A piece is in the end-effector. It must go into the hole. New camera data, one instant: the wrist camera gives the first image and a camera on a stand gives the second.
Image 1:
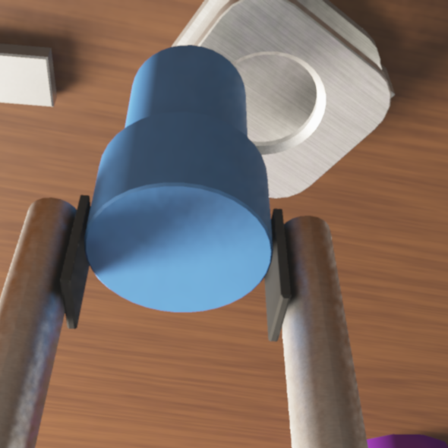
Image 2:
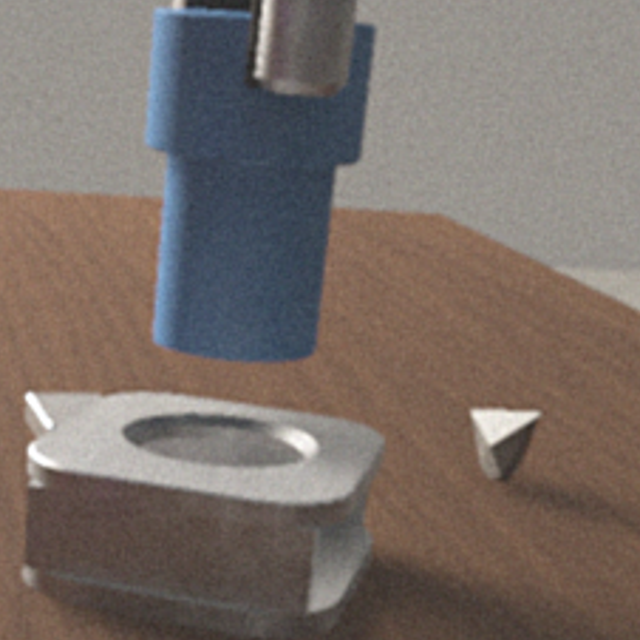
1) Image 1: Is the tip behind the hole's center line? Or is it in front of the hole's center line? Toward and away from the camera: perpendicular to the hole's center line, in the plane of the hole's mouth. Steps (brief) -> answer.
Image 1: tip at (188, 98), hole at (265, 107)
Image 2: tip at (234, 343), hole at (219, 438)
Let g be the gap along the axis, d the offset away from image 1's camera, and s the offset to the right in image 1
s ≈ -22.0 mm
In image 1 it looks -4.6 mm out along the axis: 0.55 g + 0.83 d + 0.09 s = -4.6
In image 2 it looks 18.4 mm out along the axis: 0.97 g - 0.11 d - 0.24 s = 18.4
Solving: g = 12.2 mm, d = -11.3 mm
=> In front

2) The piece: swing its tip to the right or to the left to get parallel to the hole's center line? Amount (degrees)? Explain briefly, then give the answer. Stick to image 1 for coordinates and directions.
Tip at (188, 98)
50 mm back along its center line: (180, 226)
If it were straight, that would be at (180, 226)
The difference has a component of 0.0 px to the left
At about 4.5 px/mm, that's 0.0 / 4.5 = 0.0 mm
Its rear end leans asin(0.0 / 50) = 0° that way
=> 0 degrees

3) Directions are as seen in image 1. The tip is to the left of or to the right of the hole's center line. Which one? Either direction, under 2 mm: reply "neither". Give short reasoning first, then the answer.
Tip at (188, 98), hole at (265, 107)
Gap along the axis ≈ 12.3 mm
Pushed straight in, it lands at (190, 74)
Its miss has a component of 74.6 px to the left
Scale that way ≈ 3.38 px/mm
Offset = 74.6 / 3.38 = 22.1 mm
=> Left
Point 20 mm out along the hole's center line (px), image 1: (268, 147)
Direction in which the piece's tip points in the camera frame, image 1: [0.03, -0.76, 0.65]
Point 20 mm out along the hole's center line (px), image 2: (230, 329)
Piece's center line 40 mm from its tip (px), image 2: (254, 127)
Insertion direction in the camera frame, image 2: [-0.07, 0.93, 0.37]
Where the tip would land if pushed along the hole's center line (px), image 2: (228, 406)

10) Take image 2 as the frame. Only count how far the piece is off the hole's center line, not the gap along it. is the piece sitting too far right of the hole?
yes

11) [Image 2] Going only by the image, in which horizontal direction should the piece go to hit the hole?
Leftward

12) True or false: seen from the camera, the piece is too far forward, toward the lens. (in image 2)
False
